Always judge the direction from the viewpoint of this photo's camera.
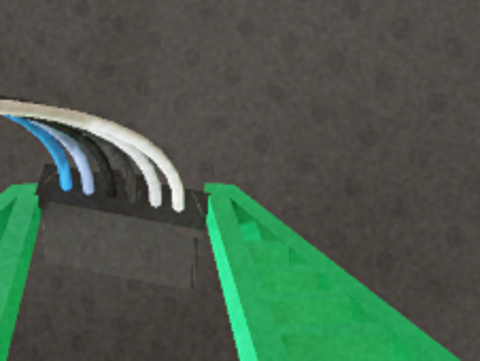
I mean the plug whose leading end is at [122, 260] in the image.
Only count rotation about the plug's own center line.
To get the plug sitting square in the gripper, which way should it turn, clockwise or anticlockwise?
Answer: anticlockwise
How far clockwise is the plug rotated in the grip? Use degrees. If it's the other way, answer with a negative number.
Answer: 13
